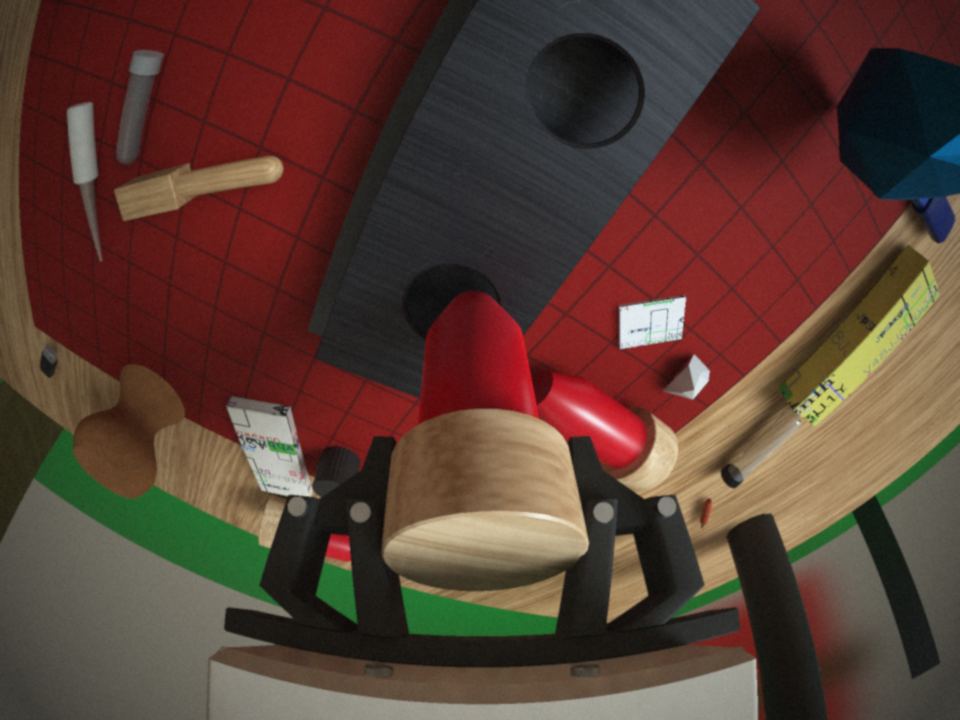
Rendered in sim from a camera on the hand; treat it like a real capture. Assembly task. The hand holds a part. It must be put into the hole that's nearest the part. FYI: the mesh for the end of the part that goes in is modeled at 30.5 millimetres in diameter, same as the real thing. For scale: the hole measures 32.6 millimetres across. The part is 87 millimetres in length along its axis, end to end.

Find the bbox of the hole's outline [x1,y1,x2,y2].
[405, 266, 497, 343]

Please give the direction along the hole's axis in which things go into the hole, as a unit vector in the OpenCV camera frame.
[0.00, -0.64, 0.77]

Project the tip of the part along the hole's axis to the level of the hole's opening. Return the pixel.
[473, 308]

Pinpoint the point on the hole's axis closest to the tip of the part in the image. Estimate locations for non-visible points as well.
[450, 312]

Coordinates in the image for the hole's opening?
[451, 307]

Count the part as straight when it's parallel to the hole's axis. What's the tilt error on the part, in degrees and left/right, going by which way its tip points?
2° left

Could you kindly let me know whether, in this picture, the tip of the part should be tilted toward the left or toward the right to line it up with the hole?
The tip should be tilted toward the right.

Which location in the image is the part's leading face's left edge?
[447, 312]

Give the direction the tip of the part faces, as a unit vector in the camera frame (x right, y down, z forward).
[-0.04, -0.64, 0.77]

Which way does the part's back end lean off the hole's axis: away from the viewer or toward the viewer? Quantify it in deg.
0 deg
